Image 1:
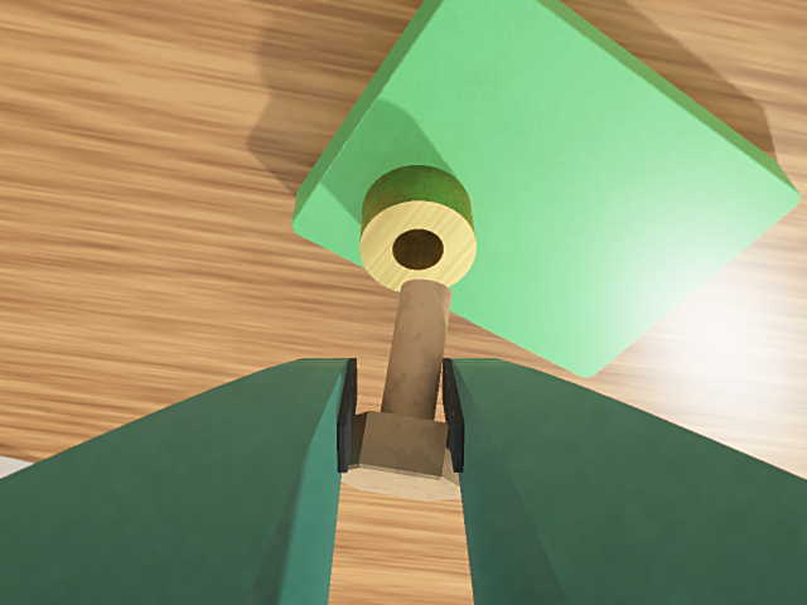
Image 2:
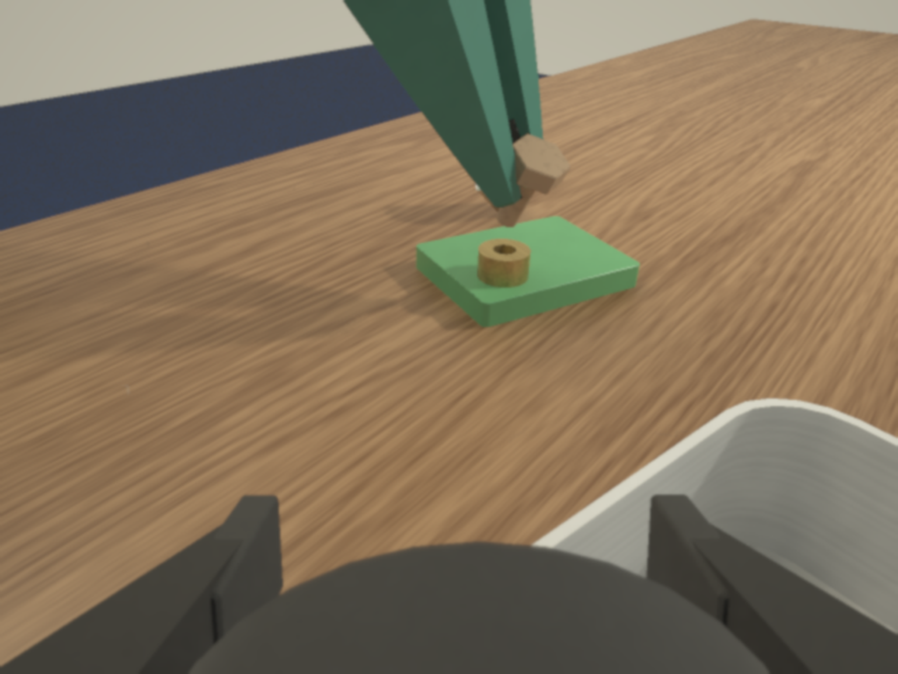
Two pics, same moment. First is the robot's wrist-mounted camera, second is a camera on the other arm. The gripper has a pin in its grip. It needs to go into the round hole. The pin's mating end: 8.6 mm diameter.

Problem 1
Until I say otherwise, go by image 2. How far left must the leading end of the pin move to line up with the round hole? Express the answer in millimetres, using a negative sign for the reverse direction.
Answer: -0.2
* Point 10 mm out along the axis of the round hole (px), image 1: (419, 285)
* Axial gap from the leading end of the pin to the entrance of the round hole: 12.2 mm
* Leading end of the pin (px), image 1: (426, 290)
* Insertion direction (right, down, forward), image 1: [-0.01, -0.67, 0.74]
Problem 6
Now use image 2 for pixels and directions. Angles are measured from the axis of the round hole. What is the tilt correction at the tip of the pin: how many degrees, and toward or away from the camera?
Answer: 19° toward the camera
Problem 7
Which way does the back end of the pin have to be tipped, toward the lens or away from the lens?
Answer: Away from the lens
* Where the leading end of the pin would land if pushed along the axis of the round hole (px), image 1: (424, 246)
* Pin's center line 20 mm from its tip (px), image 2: (527, 182)
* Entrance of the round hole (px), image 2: (504, 249)
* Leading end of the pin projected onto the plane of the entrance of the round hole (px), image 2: (504, 248)
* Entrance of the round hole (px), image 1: (418, 249)
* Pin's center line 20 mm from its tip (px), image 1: (409, 404)
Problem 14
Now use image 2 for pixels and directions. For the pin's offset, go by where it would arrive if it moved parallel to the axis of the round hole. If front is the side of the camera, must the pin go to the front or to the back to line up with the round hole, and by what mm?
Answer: To the front, 1.4 mm.
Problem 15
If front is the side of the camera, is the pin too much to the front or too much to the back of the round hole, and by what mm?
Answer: Too much to the back, 1.4 mm.
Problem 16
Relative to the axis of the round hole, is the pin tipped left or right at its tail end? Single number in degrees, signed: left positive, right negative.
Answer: -20
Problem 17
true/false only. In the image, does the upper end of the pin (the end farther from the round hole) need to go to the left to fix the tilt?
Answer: true
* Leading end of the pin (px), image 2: (506, 219)
